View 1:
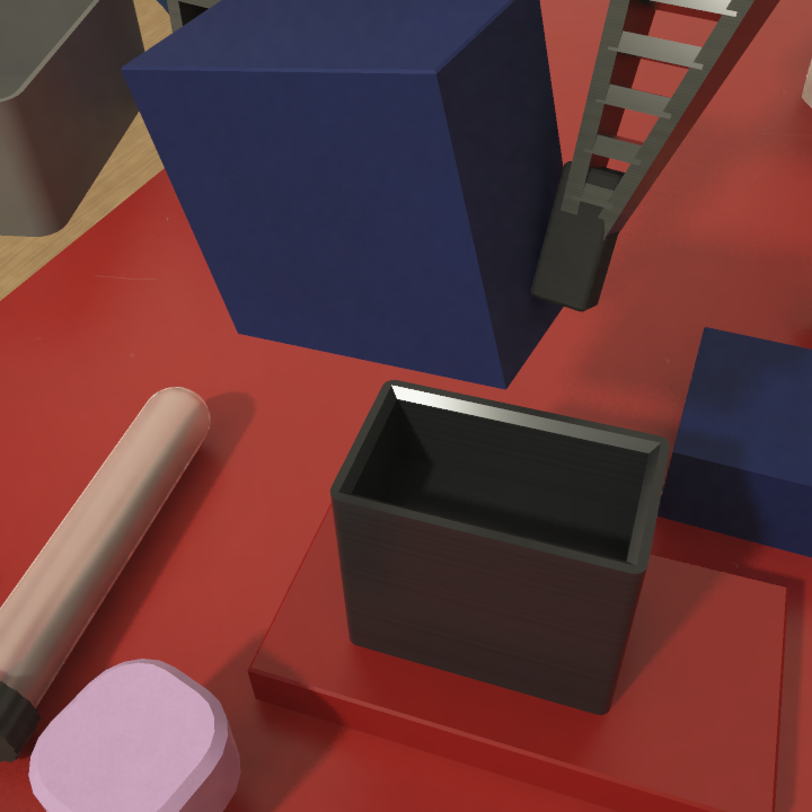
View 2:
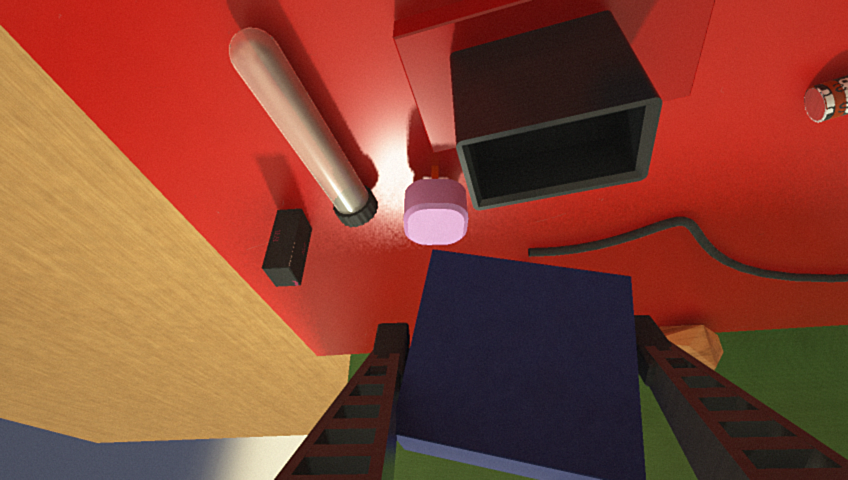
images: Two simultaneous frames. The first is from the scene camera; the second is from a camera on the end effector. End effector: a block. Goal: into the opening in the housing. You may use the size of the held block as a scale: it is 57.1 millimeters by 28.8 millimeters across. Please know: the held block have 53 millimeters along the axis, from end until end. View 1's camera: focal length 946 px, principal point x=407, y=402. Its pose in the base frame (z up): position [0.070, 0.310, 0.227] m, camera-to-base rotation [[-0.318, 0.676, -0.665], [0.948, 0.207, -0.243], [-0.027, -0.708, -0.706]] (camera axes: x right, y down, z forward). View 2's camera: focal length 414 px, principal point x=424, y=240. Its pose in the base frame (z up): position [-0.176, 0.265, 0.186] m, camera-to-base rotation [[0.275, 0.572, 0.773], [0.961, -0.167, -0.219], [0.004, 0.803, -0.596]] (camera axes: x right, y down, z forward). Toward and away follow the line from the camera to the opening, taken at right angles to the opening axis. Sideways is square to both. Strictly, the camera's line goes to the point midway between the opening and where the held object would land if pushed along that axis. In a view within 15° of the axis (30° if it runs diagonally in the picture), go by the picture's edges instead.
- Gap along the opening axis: 44.1 mm
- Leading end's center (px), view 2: x=521, y=284
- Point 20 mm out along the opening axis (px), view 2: x=566, y=203
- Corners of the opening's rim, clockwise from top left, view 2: x=468, y=148, x=648, y=109, x=636, y=174, x=482, y=203
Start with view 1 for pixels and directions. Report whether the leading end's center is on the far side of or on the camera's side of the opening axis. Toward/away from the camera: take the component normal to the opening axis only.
Camera's side
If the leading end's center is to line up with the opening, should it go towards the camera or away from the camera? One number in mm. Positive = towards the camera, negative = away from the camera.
-1.5
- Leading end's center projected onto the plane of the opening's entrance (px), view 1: x=408, y=470
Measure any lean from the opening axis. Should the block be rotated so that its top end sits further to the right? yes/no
yes
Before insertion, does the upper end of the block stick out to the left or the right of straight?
left
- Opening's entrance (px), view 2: x=555, y=162
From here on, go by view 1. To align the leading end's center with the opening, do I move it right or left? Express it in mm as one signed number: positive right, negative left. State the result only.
20.1
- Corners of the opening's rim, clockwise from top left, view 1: x=396, y=392, x=650, y=447, x=628, y=555, x=350, y=487
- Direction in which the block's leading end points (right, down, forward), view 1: [0.23, 0.73, 0.64]
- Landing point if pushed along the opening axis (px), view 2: x=505, y=185
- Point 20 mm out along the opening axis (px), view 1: x=507, y=401
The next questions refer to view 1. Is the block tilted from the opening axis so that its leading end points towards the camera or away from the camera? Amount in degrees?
3° towards
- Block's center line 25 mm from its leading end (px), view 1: x=367, y=190
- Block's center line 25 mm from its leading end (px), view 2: x=515, y=359
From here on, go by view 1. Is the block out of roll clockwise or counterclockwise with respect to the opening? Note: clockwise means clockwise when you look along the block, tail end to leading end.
Clockwise
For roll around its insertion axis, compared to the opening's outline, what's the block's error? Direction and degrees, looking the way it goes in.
Clockwise 12°
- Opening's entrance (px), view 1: x=502, y=467
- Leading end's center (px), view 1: x=402, y=311
